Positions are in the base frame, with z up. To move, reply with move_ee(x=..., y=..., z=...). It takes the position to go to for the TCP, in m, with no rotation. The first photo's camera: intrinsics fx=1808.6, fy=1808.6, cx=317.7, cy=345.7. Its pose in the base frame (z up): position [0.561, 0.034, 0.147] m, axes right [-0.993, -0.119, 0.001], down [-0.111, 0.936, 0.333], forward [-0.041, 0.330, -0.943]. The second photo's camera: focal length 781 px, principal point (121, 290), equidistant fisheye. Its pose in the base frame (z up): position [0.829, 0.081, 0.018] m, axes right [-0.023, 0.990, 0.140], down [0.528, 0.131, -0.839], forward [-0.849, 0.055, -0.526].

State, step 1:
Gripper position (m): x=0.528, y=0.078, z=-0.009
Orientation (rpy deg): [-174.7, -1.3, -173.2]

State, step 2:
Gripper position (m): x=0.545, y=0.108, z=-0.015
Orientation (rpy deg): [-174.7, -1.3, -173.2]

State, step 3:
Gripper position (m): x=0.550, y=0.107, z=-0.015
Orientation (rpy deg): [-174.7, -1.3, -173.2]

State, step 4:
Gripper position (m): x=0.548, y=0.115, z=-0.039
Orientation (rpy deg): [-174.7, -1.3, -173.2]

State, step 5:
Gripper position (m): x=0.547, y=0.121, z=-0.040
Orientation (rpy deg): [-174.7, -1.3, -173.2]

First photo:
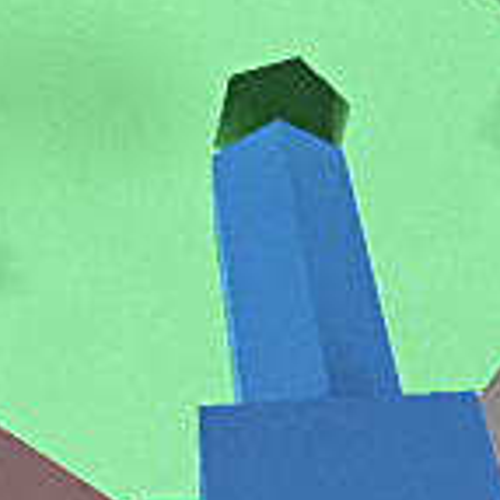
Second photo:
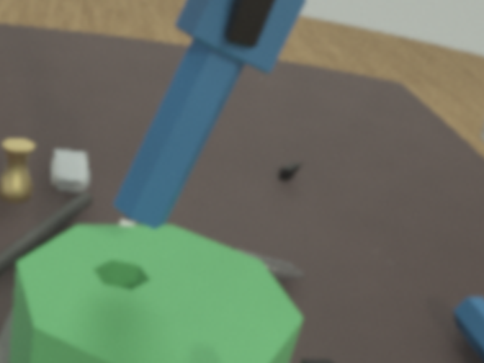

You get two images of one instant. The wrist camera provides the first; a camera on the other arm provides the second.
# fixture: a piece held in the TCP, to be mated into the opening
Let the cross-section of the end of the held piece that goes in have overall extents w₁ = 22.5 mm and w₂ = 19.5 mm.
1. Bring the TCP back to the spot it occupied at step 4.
move_ee(x=0.548, y=0.115, z=-0.039)
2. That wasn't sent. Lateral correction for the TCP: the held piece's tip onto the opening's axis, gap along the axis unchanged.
move_ee(x=0.547, y=0.118, z=-0.040)
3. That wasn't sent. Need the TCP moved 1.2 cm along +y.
move_ee(x=0.547, y=0.133, z=-0.040)
